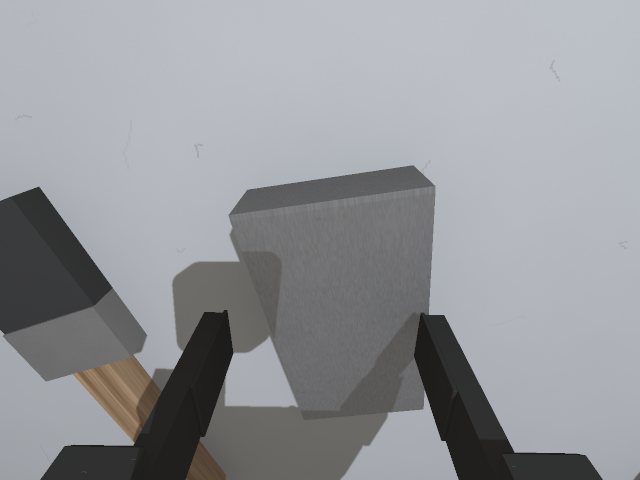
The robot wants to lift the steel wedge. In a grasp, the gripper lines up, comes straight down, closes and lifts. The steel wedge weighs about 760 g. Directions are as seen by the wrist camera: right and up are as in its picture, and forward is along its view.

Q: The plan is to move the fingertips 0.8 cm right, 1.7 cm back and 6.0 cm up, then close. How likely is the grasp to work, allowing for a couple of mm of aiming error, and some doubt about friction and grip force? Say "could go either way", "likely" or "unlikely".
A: unlikely
